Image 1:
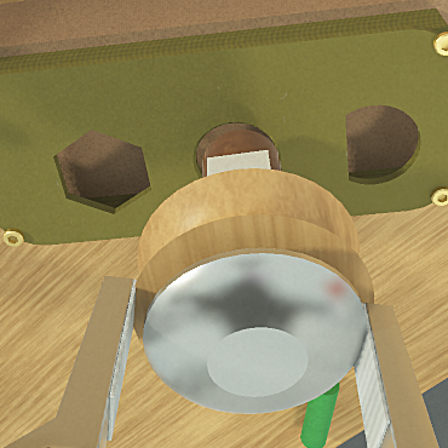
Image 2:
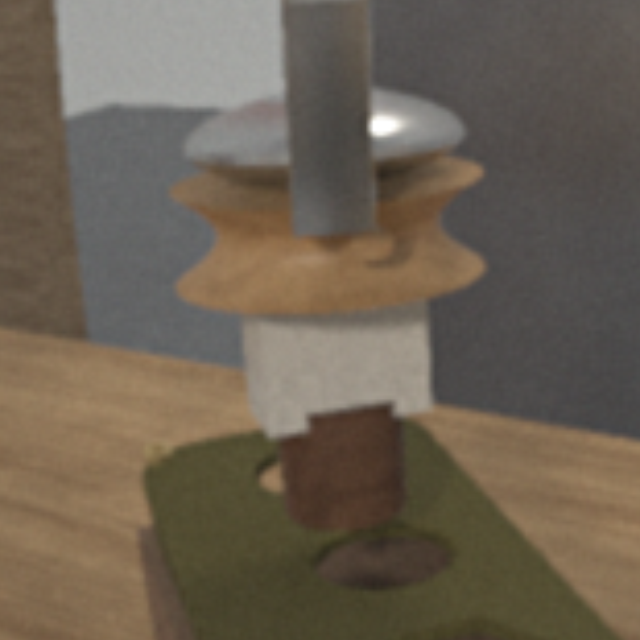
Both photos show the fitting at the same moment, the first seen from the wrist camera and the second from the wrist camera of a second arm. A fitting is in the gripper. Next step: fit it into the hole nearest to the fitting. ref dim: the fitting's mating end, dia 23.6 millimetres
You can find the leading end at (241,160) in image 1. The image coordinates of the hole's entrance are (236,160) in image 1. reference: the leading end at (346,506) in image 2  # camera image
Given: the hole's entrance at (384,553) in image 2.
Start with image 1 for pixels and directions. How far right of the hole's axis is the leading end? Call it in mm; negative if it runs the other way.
1.4
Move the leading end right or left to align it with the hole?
left
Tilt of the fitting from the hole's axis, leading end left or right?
left
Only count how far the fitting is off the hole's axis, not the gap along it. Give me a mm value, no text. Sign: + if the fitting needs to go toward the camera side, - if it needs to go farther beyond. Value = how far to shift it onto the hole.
-6.3
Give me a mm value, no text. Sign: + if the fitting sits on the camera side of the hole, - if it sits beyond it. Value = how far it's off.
6.3
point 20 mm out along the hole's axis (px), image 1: (235,196)
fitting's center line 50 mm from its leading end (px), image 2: (328,246)
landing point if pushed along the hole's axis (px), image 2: (351,554)
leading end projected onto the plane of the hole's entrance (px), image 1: (241,143)
